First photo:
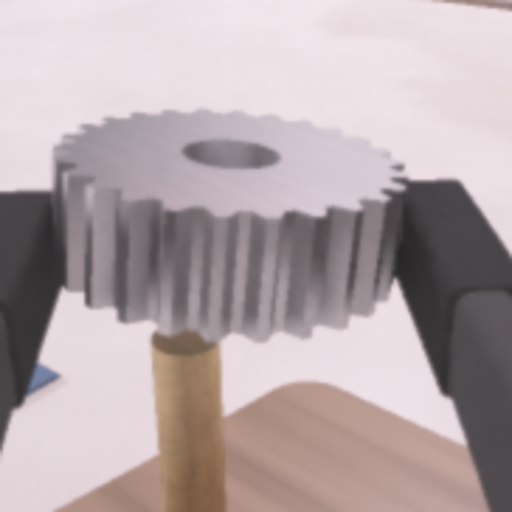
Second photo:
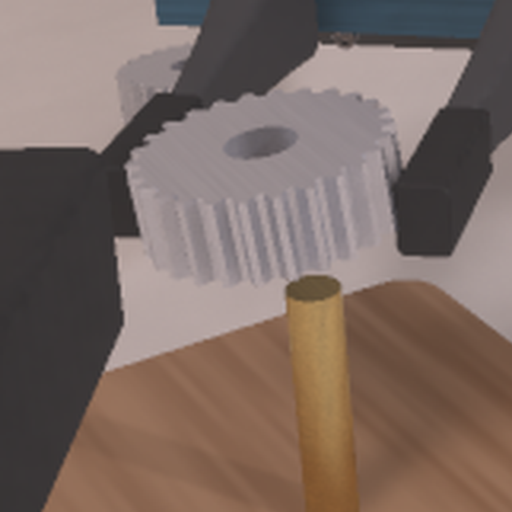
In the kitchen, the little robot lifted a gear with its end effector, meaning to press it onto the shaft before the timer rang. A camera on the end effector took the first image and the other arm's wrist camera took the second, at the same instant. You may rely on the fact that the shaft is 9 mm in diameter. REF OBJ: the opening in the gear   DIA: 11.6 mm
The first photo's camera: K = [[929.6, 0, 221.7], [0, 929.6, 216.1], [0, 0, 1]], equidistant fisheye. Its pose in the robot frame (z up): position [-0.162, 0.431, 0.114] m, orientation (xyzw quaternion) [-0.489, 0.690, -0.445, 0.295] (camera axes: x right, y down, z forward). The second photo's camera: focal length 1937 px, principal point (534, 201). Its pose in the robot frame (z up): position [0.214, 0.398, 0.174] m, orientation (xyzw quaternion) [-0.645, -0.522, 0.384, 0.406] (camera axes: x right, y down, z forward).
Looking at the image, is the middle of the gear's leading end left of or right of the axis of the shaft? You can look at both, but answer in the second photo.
Left
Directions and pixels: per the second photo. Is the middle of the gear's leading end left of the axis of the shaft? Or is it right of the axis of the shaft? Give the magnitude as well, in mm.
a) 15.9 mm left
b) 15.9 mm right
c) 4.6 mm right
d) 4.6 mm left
d
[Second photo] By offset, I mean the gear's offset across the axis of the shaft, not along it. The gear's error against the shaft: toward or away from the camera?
Away
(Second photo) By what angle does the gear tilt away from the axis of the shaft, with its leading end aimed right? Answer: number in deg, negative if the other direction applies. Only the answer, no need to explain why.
6
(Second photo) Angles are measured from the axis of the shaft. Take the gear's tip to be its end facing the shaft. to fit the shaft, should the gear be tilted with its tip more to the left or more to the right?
left
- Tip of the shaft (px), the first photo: (185, 338)
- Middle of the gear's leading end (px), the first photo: (223, 261)
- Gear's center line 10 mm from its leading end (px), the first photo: (229, 183)
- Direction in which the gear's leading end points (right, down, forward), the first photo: [-0.07, 0.93, 0.36]
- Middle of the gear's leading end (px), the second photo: (277, 222)
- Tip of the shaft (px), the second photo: (313, 288)
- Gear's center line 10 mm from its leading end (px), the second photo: (265, 164)
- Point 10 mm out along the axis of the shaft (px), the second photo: (308, 231)
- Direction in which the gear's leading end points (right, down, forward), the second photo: [0.13, 0.89, 0.44]
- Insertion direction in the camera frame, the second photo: [0.03, 0.90, 0.44]
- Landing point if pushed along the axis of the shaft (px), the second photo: (283, 284)
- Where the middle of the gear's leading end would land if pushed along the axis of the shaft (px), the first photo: (225, 339)
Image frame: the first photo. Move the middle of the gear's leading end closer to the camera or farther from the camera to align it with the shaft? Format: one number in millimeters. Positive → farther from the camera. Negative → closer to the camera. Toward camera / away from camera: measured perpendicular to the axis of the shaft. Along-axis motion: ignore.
0.8
